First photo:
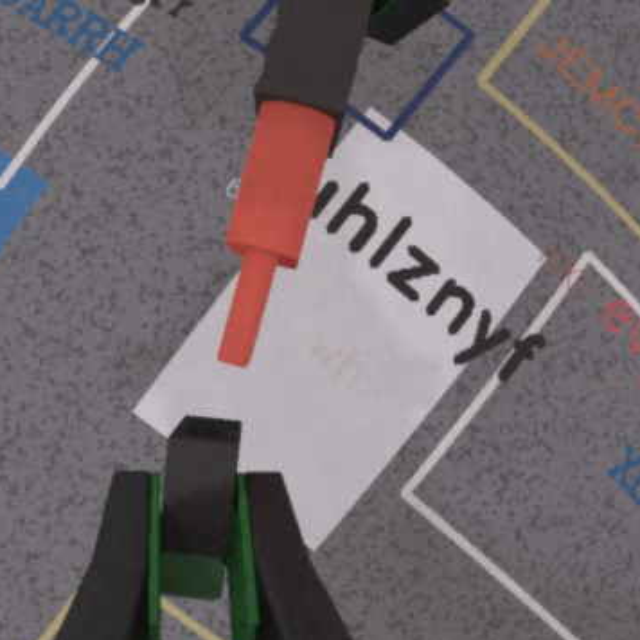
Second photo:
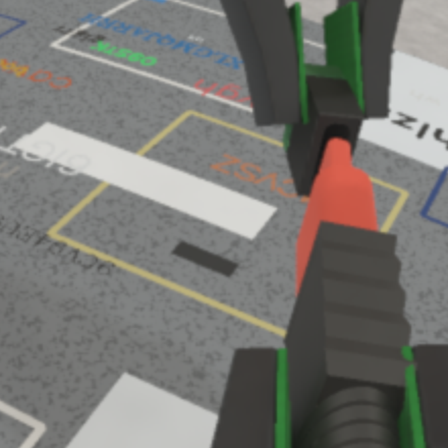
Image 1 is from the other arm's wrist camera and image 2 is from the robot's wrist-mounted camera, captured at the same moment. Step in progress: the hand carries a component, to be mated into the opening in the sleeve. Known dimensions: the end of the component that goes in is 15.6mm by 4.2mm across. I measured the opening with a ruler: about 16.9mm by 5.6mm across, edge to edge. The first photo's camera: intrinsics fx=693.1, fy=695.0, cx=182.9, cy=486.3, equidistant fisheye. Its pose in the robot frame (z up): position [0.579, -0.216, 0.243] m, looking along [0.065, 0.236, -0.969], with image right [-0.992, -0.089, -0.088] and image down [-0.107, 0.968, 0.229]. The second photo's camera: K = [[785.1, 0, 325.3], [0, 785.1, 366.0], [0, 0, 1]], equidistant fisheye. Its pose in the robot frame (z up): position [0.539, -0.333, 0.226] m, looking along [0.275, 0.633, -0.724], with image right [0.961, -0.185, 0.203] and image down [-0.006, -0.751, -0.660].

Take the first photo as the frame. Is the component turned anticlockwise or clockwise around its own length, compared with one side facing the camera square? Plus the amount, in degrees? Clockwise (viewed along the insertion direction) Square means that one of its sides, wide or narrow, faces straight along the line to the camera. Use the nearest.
3° clockwise
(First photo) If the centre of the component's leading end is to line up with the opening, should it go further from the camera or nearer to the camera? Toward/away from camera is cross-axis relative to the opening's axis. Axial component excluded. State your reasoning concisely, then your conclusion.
The first photo: leading end at (234, 361), opening at (208, 427)
The second photo: leading end at (330, 171), opening at (330, 158)
Let g be the gap along the axis, d the offset away from the first photo's camera, and s the offset to the right in the first photo
s ≈ 2.8 mm
In the first photo it looks 9.8 mm out along the axis: 0.99 g + 0.16 d = 9.8
In the second photo it looks 2.4 mm out along the axis: 0.58 g + 0.73 d - 0.36 s = 2.4
Solving: g = 10.5 mm, d = -3.7 mm
Answer: Further
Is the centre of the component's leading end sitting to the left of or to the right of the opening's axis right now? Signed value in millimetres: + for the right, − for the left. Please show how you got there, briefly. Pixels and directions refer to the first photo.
Leading end at (234, 361), opening at (208, 427)
Gap along the axis ≈ 10.5 mm
Pushed straight in, it lands at (227, 433)
Its miss has a component of 18.9 px to the right
Scale that way ≈ 6.74 px/mm
Offset = 18.9 / 6.74 = 2.8 mm
Answer: 2.8
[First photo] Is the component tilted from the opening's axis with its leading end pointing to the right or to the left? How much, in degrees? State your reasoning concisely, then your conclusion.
Leading end at (234, 361)
50 mm back along its center line: (320, 40)
If it were straight, that would be at (263, 31)
The difference has a component of 57.3 px to the right
At about 6.87 px/mm, that's 57.3 / 6.87 = 8.3 mm
Its rear end leans asin(8.3 / 50) = 10° that way, so its leading end points to the left
Answer: 10° left
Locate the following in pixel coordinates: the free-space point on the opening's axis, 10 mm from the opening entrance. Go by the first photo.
(215, 361)
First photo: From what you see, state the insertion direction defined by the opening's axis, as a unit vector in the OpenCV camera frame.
[-0.09, 0.96, 0.25]
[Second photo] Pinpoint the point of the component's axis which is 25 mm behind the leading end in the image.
(334, 250)
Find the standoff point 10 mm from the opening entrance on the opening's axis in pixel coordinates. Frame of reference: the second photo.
(340, 186)
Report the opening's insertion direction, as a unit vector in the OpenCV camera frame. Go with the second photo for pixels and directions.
[-0.19, -0.74, 0.64]
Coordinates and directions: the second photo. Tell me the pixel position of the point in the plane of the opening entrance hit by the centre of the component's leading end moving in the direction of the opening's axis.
(320, 142)
